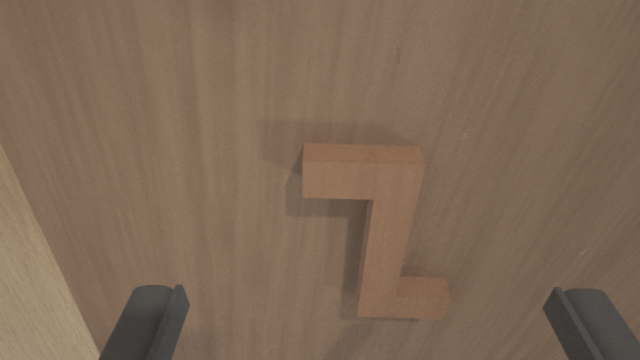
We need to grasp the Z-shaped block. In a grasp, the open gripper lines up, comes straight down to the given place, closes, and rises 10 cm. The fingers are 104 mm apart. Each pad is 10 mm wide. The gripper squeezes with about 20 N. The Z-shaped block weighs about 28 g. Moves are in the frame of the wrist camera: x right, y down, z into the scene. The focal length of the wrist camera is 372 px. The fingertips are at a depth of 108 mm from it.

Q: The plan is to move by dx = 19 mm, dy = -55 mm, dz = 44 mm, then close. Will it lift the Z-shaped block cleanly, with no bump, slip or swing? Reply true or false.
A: false

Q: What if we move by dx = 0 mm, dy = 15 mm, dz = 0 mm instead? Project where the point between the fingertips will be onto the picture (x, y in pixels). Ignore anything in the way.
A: [364, 345]
